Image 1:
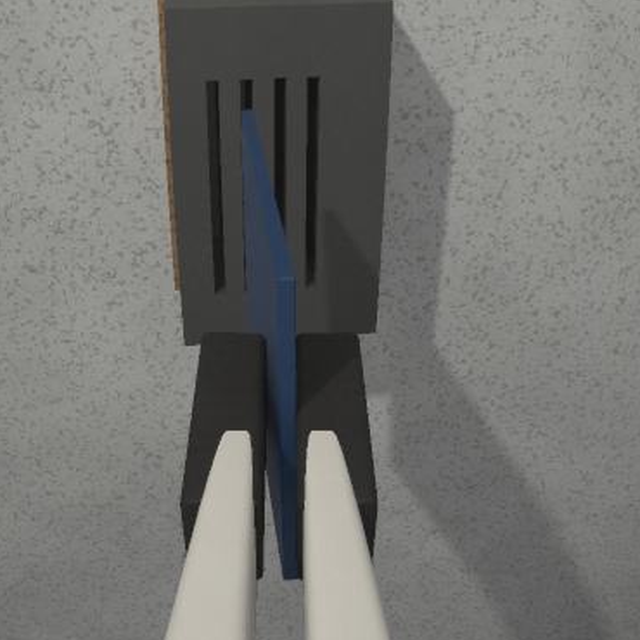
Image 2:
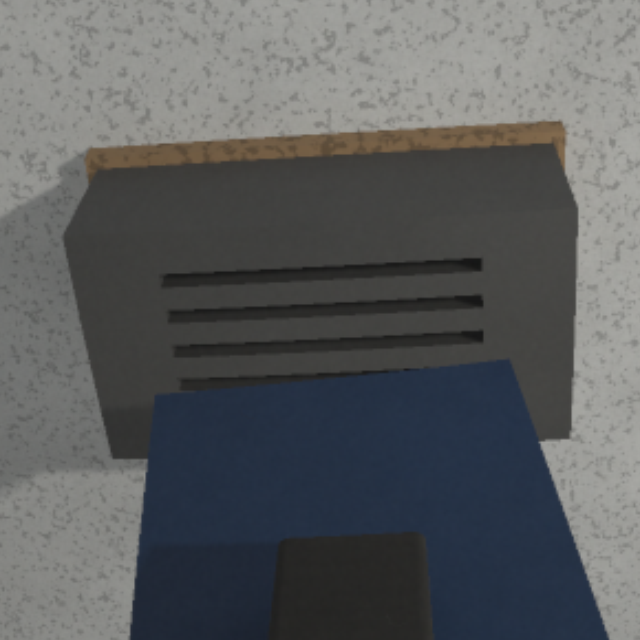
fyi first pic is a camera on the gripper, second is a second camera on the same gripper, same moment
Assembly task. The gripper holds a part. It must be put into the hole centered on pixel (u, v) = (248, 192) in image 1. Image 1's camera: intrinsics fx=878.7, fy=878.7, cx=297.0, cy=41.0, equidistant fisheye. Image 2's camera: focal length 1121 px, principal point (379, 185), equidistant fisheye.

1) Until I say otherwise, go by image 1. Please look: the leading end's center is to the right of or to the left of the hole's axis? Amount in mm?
Left, 1.0 mm
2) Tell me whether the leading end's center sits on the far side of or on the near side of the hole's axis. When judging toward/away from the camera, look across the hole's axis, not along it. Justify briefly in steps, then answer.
Image 1: leading end at (250, 239), hole at (248, 192)
Image 2: leading end at (333, 383), hole at (322, 310)
Let g be the gap along the axis, d the offset away from image 1's camera, and s the offset to the right in image 1
s ≈ -1.0 mm
In image 1 it looks 8.4 mm out along the axis: 0.49 g + 0.87 d = 8.4
In image 2 it looks 2.2 mm across the axis (right is positive): -0.97 d + 0.25 s = 2.2
Solving: g = 21.6 mm, d = -2.5 mm
Final answer: Near side
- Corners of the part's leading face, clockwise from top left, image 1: (240, 110), (252, 110), (258, 351), (248, 351)
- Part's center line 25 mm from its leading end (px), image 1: (262, 310)
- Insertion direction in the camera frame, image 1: [-0.13, -0.33, 0.94]
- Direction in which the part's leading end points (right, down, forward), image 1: [-0.13, -0.24, 0.96]
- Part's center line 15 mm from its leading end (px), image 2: (341, 450)
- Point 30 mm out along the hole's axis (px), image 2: (314, 427)
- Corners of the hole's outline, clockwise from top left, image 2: (164, 310), (482, 294), (482, 307), (166, 323)
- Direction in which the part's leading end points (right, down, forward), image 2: [-0.10, -0.42, 0.90]
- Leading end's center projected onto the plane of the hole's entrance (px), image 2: (337, 302)
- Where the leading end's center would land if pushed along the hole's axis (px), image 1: (241, 182)
